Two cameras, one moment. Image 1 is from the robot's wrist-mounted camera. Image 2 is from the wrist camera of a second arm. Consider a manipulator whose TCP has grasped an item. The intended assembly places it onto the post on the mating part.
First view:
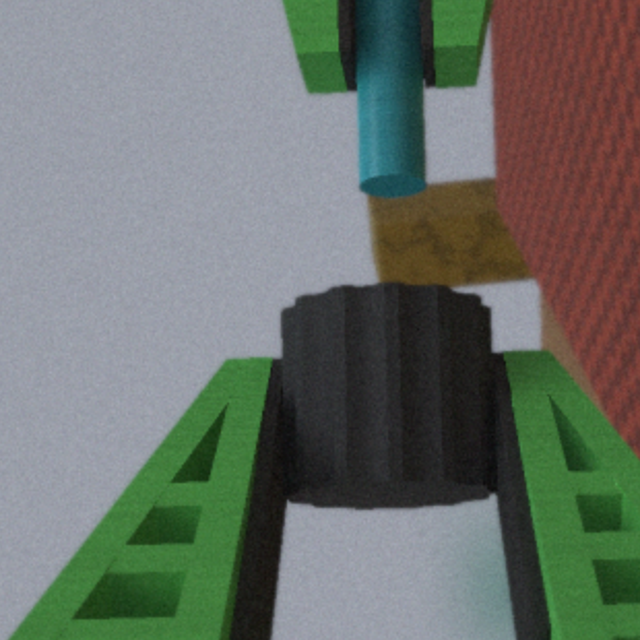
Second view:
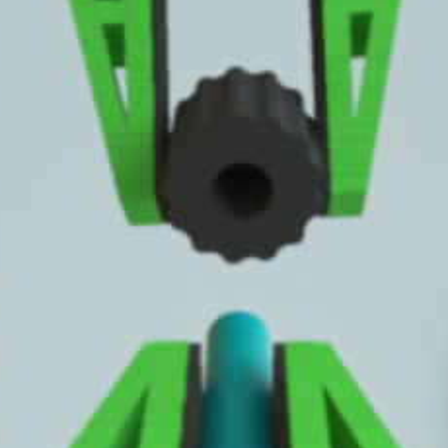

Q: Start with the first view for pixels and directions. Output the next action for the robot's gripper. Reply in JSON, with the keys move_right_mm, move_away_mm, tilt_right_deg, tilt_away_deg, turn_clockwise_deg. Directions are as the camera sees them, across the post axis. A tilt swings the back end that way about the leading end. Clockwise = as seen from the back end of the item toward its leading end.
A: {"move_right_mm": 1.0, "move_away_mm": 11.9, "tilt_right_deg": 0, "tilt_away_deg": 2, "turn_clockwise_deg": 0}
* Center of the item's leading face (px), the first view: [386, 313]
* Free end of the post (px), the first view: [392, 186]
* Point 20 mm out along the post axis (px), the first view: [397, 364]
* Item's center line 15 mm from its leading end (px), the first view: [389, 463]
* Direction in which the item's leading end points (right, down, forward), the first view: [-0.03, -0.98, 0.20]
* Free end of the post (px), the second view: [238, 339]
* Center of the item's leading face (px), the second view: [242, 191]
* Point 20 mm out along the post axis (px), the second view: [239, 268]
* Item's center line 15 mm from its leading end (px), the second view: [242, 147]
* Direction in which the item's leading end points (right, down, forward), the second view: [0.00, 0.53, -0.85]
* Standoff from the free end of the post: 17.2 mm
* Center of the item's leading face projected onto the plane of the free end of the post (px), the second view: [241, 246]
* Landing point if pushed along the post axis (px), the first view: [381, 146]

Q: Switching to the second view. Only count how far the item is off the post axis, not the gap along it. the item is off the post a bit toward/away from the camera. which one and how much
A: toward, 11.9 mm

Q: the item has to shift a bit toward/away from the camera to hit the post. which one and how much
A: away, 11.9 mm
